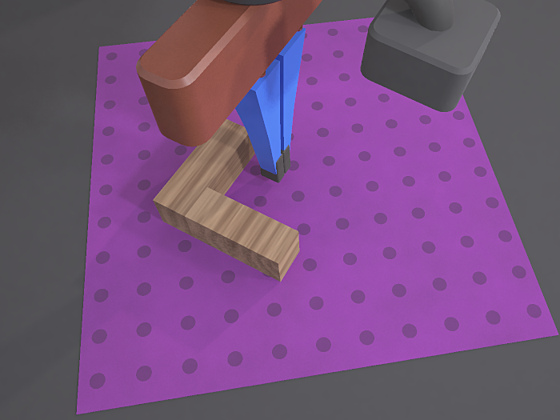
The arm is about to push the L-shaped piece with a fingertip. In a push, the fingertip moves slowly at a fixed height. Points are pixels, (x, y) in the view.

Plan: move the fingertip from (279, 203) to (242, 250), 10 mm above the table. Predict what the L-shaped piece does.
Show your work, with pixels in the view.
In the view, it goes mostly down.
The center of mass is at (223, 201).
The push's line passes right of the center of mass.
Pushing down, right of the center of mass, turns it clockwise.
Answer: It slides, and turns clockwise by about 30° (seen from above).
